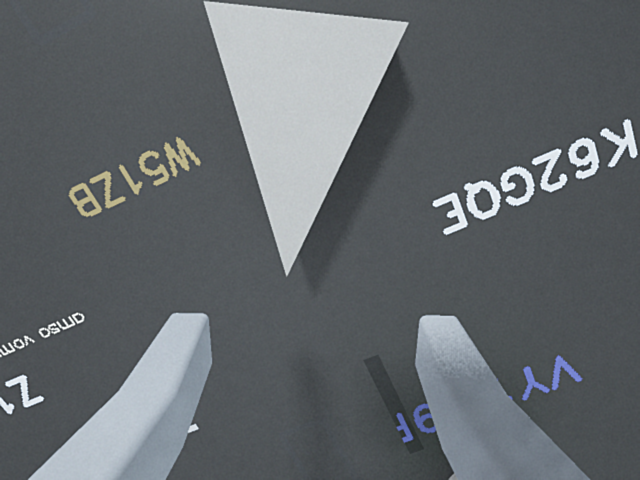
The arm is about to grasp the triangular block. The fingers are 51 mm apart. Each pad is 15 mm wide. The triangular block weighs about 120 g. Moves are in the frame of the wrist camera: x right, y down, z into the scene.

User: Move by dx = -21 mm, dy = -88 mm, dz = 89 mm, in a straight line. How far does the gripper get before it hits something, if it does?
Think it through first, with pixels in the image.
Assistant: Path of the gripper's tip: (314, 341) to (267, 93)
Height above the table: 111 mm to -4 mm
After 79 mm, a finger hits the triangular block at (350, 140).
Answer: About 79 mm

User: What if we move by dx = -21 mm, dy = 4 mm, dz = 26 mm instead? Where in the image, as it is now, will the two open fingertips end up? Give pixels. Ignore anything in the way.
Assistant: (160, 335) and (330, 336)

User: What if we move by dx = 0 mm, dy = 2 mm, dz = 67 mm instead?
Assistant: (249, 309) and (382, 310)

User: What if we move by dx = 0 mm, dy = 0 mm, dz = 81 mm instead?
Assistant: (254, 300) and (377, 301)

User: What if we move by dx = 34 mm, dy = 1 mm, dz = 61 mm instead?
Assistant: (339, 309) and (475, 310)
